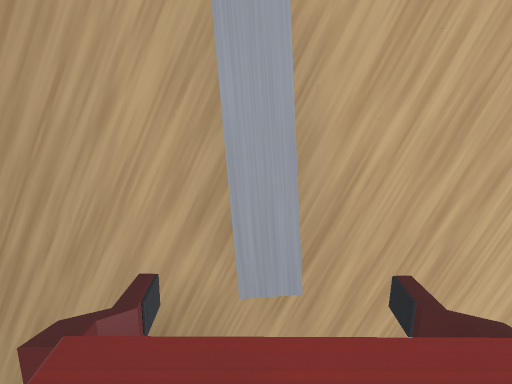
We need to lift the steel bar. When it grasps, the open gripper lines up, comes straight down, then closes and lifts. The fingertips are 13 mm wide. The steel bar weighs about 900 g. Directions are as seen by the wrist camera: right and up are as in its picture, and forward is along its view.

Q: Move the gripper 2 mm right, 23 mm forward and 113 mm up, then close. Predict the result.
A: It swings in the fingers, since they grip too far from its center of mass.

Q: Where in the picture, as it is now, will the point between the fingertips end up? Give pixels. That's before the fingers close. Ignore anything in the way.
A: [276, 10]

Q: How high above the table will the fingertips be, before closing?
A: 16 mm
